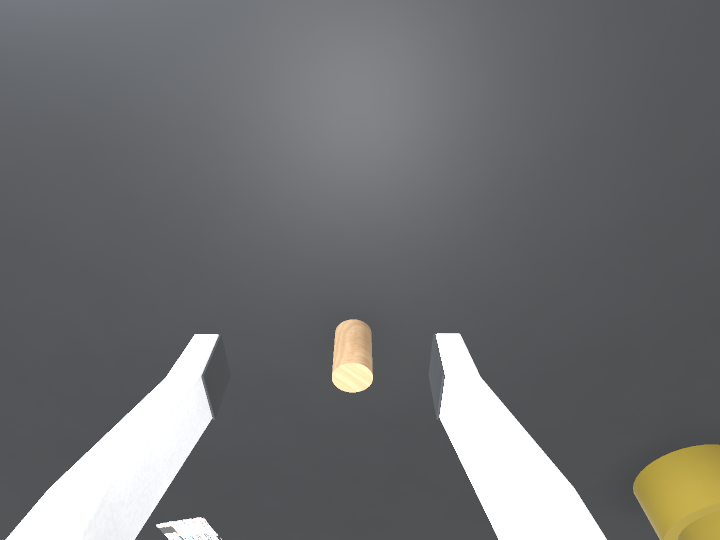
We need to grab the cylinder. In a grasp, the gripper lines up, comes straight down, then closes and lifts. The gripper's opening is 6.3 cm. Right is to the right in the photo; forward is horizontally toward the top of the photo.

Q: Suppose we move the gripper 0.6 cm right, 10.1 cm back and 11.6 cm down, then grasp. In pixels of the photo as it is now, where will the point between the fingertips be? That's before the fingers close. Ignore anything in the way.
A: (355, 347)

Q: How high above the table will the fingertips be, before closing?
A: 2.4 cm

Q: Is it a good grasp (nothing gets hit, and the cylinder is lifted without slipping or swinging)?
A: Yes.

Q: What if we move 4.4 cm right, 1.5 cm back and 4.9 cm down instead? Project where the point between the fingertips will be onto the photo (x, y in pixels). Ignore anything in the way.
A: (440, 301)

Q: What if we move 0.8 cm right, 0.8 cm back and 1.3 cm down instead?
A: (354, 345)
